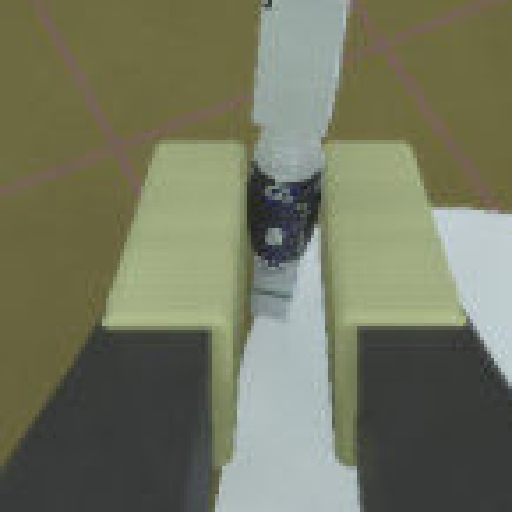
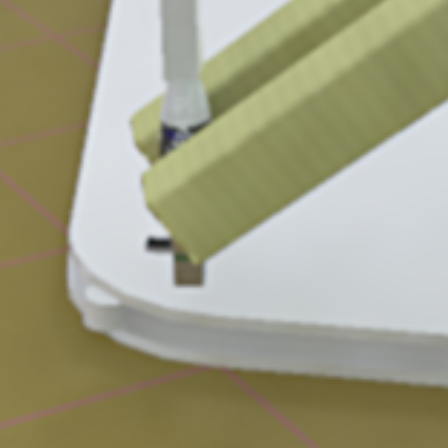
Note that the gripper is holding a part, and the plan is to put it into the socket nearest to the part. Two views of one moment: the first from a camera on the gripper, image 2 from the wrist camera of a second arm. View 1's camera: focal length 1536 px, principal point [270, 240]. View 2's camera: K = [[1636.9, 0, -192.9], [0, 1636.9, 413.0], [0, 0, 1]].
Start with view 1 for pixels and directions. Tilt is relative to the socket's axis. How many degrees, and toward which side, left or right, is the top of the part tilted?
2 degrees, right

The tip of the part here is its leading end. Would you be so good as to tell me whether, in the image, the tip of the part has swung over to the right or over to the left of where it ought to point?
It has swung 2° over to the left.

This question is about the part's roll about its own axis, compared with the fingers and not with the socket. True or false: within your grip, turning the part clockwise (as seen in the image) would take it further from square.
True

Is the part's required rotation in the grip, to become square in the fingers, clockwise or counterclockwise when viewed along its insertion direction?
Counterclockwise

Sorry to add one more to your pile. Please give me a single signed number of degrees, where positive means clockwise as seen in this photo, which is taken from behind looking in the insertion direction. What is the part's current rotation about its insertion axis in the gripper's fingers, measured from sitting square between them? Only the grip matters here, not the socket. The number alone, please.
12

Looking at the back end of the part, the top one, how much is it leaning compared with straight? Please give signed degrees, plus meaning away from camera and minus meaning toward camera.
+7°

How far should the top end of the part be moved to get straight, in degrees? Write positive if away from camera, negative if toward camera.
-7°

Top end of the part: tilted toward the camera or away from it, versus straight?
Away

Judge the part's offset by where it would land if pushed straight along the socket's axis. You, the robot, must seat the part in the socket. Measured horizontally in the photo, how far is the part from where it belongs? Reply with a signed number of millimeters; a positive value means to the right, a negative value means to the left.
-13.5 mm

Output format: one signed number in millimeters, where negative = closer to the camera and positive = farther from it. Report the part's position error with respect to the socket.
-3.0

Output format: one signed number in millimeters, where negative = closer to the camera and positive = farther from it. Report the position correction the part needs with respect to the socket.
3.0
